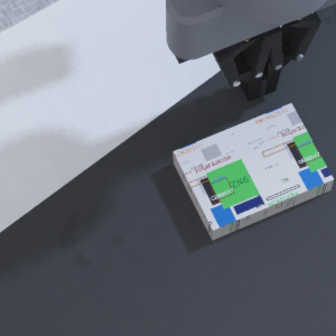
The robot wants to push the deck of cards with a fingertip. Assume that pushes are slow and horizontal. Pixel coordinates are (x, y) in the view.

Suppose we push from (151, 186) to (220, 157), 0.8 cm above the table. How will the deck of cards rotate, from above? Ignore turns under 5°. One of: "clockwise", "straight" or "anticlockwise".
clockwise
